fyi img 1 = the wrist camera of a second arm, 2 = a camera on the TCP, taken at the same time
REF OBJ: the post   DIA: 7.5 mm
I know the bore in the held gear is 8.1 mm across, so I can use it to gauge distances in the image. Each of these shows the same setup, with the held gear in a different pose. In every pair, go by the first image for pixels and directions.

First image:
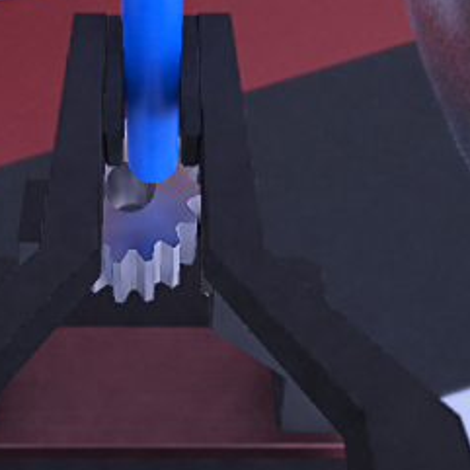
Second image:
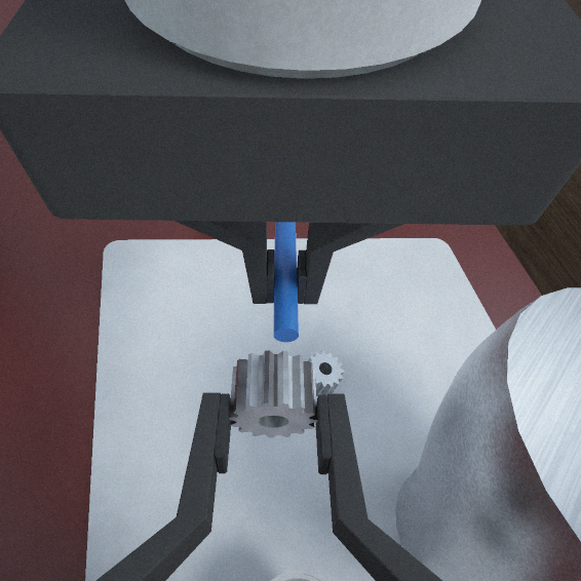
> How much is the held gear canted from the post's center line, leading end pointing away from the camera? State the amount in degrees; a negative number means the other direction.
0
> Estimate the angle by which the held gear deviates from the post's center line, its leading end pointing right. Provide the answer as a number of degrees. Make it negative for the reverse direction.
0

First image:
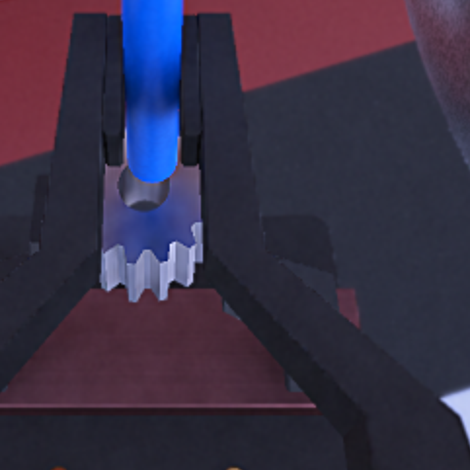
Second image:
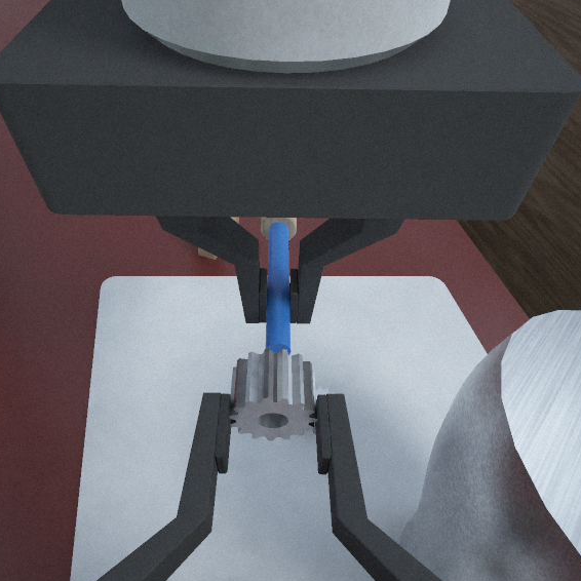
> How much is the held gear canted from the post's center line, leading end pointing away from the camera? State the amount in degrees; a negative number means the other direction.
-1
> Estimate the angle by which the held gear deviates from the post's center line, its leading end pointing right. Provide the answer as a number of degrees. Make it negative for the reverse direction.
0
